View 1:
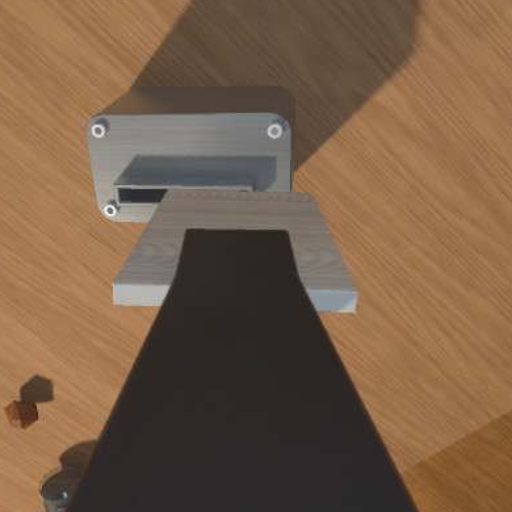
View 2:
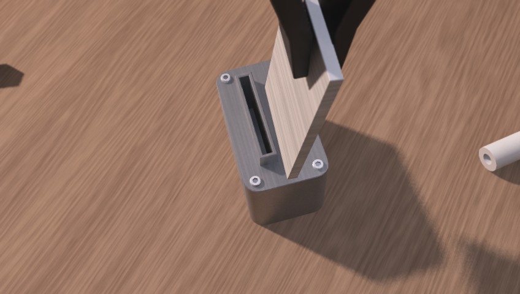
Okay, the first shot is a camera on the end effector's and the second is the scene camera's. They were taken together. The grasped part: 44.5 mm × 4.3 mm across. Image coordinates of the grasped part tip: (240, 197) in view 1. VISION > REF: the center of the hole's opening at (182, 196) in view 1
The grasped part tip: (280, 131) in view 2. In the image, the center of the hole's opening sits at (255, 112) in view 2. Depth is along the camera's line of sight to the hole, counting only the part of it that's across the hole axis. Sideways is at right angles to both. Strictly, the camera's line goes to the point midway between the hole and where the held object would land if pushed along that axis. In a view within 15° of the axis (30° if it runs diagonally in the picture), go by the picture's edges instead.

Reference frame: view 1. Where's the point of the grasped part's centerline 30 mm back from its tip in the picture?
(238, 225)
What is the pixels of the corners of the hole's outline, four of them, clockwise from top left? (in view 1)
(118, 189), (247, 190), (248, 204), (120, 202)
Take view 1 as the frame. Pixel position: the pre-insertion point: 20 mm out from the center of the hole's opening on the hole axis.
(169, 220)
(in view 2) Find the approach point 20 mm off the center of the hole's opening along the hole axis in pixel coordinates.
(252, 88)
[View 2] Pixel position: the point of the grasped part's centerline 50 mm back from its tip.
(301, 65)
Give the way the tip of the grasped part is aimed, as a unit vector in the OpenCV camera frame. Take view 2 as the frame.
[-0.11, 0.42, 0.90]
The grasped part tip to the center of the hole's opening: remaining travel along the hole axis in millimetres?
15.4 mm
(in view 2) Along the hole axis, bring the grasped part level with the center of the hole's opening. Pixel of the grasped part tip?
(281, 148)
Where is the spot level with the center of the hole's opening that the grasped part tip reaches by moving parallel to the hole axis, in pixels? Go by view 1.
(245, 179)
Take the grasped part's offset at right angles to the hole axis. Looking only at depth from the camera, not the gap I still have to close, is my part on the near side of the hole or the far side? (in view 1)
It's on the near side.
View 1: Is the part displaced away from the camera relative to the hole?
No
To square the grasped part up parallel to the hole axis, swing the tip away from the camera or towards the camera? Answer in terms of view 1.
Towards
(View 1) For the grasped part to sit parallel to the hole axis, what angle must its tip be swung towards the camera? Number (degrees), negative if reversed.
10.1
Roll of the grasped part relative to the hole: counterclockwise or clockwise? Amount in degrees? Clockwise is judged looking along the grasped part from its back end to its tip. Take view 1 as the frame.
Clockwise, 2.9°
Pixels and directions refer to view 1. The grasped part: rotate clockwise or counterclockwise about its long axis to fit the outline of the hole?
Counterclockwise
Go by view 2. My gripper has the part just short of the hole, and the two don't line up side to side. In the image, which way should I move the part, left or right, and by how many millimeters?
Left, 10.5 mm
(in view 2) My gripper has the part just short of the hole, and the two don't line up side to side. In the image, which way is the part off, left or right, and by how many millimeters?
Right, 10.5 mm
